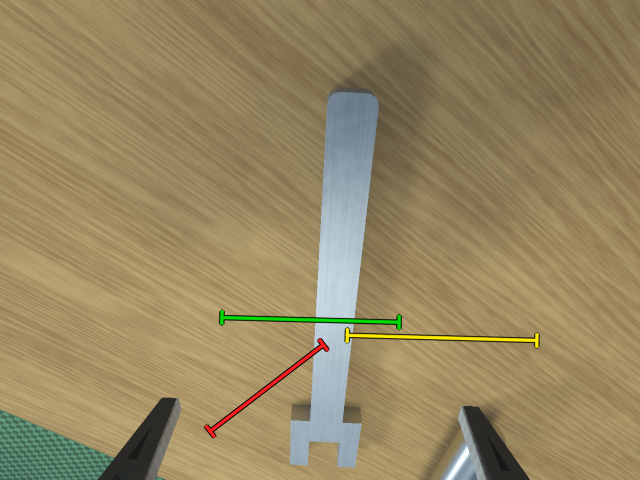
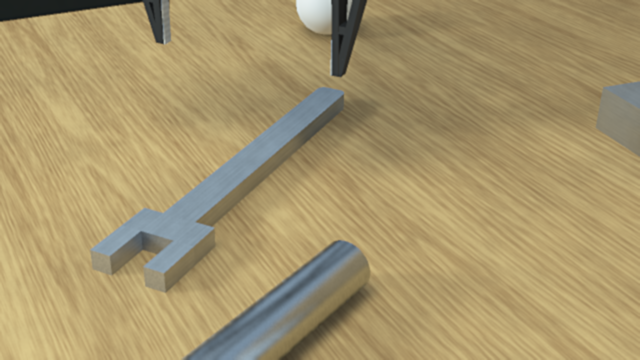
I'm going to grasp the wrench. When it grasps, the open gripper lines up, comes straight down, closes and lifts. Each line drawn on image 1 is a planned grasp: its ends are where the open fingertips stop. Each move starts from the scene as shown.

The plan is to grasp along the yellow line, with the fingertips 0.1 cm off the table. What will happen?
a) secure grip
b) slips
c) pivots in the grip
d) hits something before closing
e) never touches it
d

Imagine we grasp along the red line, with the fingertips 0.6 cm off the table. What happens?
A finger hits the wrench on the way in.
